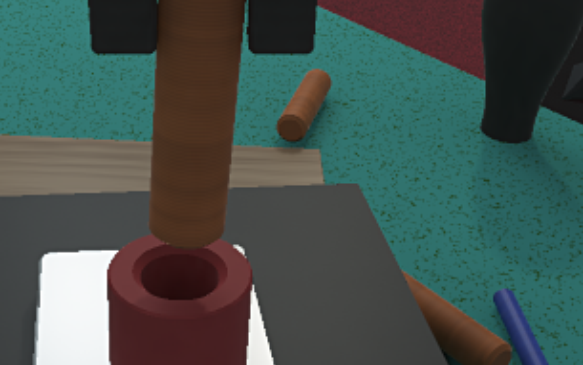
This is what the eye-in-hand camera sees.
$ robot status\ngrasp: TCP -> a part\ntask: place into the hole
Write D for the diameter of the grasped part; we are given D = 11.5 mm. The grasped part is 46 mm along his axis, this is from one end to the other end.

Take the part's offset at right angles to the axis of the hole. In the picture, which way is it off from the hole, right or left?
right
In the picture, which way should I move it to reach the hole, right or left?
left
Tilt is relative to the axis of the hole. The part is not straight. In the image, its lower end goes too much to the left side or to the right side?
left
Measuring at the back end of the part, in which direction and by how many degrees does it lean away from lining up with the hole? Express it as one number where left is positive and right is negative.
-2°
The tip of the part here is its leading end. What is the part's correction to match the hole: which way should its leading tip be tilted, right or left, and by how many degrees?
Right, 2 degrees
